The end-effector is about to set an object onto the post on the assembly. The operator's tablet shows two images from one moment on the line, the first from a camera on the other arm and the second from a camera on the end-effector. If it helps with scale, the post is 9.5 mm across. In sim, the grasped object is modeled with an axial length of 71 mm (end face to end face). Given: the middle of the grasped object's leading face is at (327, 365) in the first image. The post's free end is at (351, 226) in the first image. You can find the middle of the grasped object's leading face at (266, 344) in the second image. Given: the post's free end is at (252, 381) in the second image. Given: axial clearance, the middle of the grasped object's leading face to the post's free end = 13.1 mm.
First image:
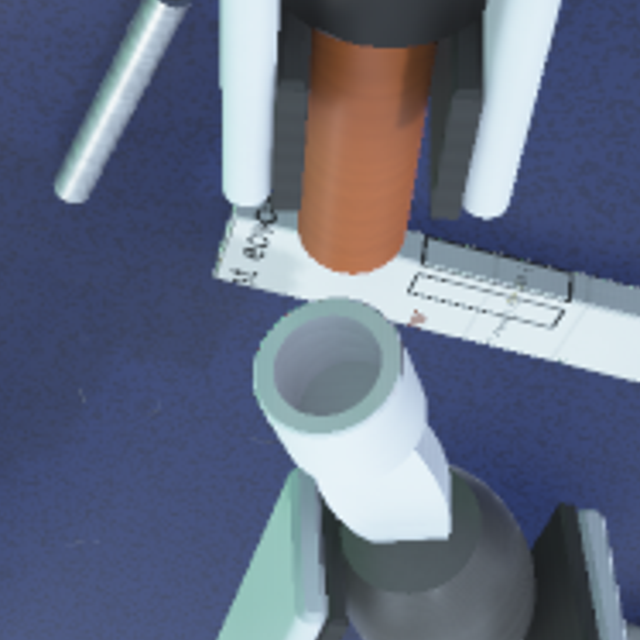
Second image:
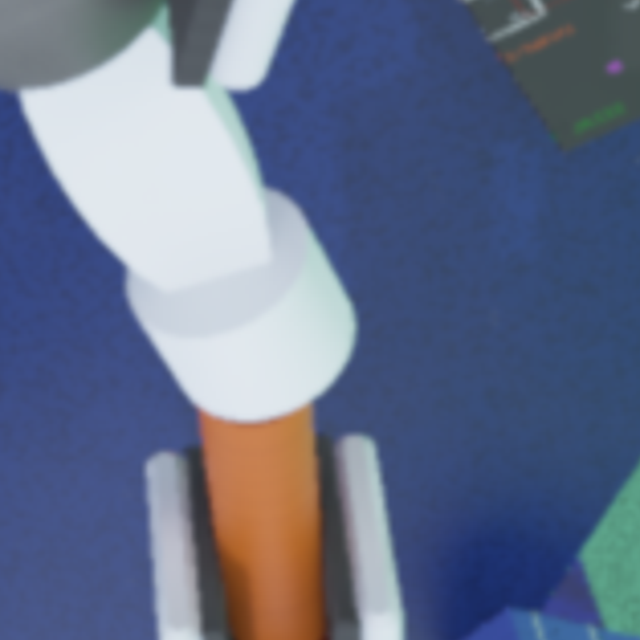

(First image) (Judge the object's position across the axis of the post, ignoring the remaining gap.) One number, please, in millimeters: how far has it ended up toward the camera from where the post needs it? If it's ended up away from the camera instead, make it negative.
+7 mm

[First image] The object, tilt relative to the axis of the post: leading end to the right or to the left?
Left
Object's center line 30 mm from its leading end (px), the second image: (119, 95)
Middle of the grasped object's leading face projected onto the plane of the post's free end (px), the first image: (334, 295)

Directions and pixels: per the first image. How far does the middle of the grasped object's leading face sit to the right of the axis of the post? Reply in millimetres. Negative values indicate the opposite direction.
-1

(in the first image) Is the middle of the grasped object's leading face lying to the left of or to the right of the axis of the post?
Left
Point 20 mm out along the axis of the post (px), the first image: (339, 333)
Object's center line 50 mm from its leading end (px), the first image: (427, 559)
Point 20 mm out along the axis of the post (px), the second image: (235, 222)
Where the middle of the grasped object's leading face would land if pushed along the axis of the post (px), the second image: (275, 445)

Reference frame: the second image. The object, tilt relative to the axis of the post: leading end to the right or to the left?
Right
